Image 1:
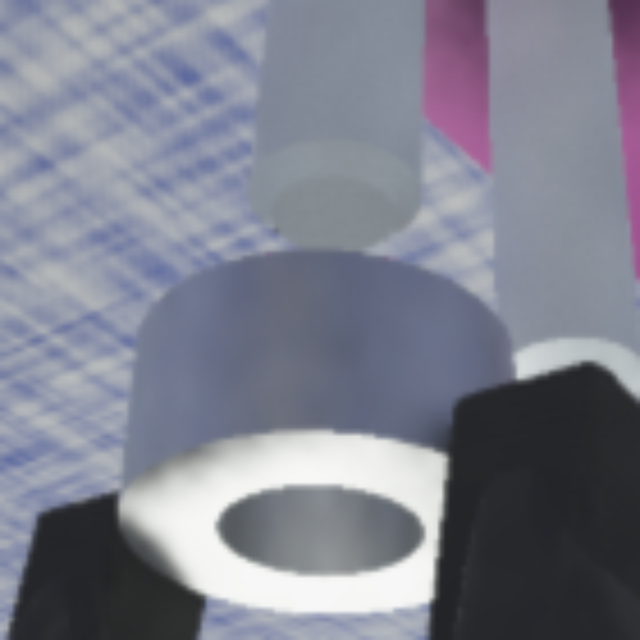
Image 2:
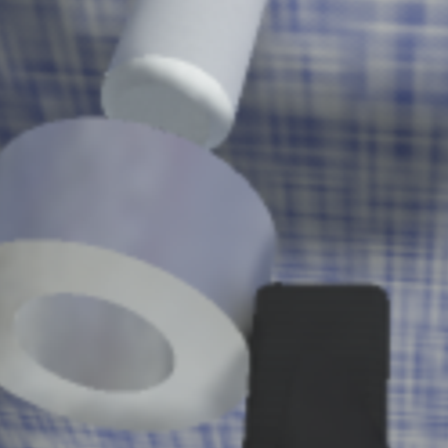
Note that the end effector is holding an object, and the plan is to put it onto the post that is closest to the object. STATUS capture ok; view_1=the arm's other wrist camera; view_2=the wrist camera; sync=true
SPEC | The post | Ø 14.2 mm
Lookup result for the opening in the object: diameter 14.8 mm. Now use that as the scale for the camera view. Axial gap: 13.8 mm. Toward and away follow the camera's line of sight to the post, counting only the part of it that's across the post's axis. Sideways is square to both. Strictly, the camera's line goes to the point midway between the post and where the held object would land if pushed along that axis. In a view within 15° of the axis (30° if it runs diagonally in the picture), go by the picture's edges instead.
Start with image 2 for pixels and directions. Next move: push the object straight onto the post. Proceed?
Yes. It's lined up and straight, so push it straight on.
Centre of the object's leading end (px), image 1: (325, 360)
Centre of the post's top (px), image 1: (333, 216)
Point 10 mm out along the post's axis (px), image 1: (328, 320)
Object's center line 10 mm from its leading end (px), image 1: (321, 479)
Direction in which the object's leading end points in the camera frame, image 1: [-0.10, -0.80, 0.60]
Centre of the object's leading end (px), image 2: (130, 223)
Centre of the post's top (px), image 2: (161, 121)
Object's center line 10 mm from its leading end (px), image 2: (104, 307)
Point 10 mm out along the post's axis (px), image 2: (139, 193)
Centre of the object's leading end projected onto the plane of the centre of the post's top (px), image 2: (162, 123)
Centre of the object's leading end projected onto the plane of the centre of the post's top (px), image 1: (331, 214)
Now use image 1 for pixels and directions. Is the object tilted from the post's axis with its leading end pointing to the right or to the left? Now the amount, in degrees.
0 deg
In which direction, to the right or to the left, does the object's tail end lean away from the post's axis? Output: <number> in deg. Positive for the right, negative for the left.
0
